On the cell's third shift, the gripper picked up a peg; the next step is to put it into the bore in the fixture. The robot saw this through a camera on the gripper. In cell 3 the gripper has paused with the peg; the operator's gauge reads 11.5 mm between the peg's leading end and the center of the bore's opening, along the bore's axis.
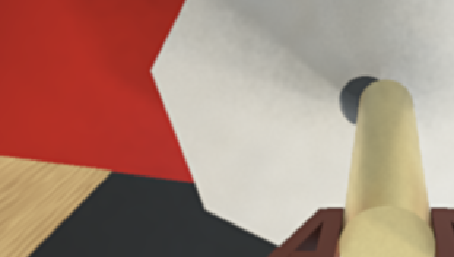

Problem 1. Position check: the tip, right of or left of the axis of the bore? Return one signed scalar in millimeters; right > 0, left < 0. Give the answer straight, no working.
+6.5
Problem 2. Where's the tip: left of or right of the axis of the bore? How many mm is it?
Right, 6.5 mm
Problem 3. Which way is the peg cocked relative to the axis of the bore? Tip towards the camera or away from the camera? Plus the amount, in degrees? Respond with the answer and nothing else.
0°
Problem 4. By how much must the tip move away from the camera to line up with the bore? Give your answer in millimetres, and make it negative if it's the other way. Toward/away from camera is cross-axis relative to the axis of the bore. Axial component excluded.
+1.0
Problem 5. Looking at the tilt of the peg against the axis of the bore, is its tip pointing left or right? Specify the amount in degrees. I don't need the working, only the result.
Right, 4°
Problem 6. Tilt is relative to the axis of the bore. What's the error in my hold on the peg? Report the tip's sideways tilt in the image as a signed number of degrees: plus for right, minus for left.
4°
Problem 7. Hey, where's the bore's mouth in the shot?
x=365, y=101
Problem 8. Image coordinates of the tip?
x=386, y=106
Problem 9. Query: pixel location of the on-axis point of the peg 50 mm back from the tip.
x=386, y=175
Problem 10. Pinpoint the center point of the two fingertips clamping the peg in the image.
x=387, y=216
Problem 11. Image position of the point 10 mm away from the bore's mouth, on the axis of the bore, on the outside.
x=366, y=111
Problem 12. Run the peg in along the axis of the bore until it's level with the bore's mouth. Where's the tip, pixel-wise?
x=384, y=95
